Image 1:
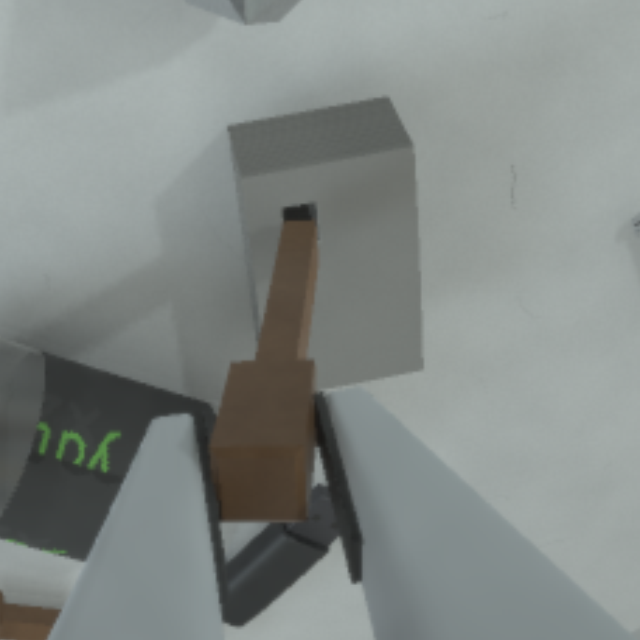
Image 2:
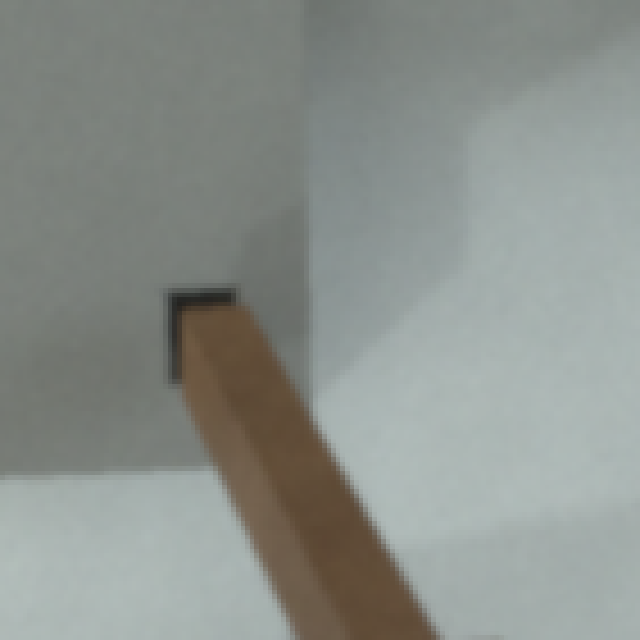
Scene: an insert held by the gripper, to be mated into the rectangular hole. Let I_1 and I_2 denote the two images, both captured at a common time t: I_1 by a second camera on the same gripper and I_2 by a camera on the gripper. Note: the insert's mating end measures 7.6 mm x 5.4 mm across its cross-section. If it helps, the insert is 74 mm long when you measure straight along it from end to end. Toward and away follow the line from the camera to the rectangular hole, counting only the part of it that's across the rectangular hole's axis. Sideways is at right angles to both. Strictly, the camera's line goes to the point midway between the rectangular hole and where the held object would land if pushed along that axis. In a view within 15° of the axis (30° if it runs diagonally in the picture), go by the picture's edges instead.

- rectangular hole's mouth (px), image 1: (301, 225)
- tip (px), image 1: (301, 241)
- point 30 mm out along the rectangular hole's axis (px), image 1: (335, 334)
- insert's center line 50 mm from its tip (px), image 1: (276, 389)
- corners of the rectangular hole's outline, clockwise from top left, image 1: (281, 209), (316, 202), (319, 241), (286, 247)
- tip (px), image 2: (213, 350)
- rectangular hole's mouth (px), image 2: (203, 337)
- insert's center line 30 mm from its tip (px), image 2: (311, 538)
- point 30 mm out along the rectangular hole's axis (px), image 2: (203, 433)
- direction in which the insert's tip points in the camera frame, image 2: [-0.18, -0.55, 0.82]
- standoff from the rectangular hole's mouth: 5 mm
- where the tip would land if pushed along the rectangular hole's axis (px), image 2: (213, 337)
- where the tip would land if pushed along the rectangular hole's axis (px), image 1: (296, 226)
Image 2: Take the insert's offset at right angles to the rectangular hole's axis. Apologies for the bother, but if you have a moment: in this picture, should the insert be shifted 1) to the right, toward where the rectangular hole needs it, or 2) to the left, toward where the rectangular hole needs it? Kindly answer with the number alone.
2
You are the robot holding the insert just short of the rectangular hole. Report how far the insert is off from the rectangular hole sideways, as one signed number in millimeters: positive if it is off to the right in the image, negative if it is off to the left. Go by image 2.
+1 mm
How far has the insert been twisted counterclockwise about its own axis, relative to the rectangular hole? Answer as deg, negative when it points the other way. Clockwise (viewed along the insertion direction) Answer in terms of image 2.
-2
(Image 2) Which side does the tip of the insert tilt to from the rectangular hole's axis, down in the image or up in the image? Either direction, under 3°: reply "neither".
up
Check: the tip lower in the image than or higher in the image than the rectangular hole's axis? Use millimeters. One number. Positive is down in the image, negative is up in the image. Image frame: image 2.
0
